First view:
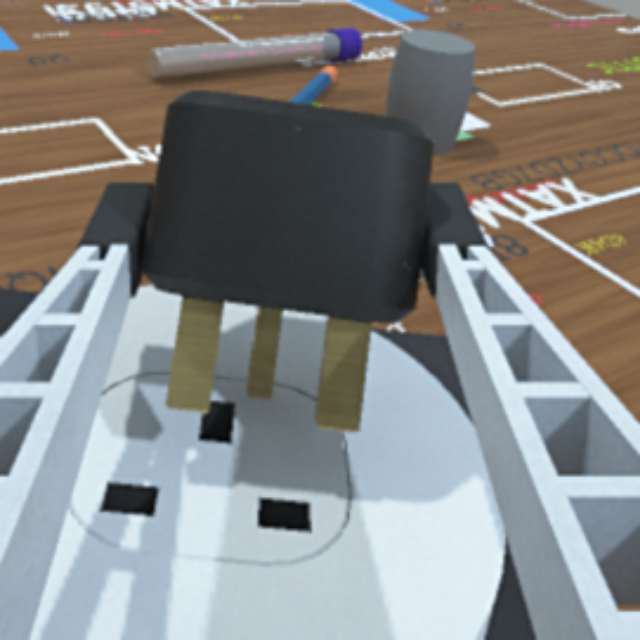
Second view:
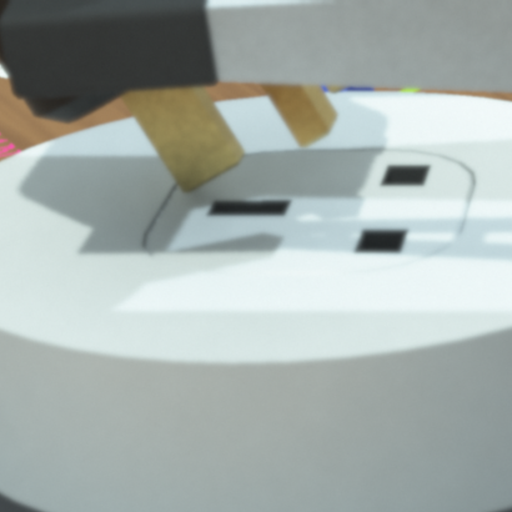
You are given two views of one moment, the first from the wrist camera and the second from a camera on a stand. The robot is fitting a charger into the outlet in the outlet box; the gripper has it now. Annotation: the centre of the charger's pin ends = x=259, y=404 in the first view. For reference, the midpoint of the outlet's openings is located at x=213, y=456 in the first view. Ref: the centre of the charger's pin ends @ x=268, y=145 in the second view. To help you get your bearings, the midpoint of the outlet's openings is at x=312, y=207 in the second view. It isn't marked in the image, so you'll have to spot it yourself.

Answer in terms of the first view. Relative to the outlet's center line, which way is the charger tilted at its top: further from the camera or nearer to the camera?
Further

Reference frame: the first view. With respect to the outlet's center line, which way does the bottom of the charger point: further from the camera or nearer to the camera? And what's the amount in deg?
29 deg nearer

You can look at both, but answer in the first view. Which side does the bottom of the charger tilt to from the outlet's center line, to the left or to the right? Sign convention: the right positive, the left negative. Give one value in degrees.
-1

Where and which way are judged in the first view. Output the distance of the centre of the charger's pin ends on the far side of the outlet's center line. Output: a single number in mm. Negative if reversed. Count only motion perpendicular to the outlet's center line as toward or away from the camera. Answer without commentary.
6

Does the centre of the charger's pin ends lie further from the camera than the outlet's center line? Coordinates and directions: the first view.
Yes
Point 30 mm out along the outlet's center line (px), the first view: x=232, y=287
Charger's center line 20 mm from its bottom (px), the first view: x=277, y=274
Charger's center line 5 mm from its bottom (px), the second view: x=245, y=109
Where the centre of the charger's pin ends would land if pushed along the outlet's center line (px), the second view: x=272, y=189
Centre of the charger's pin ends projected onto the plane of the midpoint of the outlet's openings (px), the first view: x=255, y=432

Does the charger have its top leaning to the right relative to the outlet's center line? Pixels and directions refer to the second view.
No

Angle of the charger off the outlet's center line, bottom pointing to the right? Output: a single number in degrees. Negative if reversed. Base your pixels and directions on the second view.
28
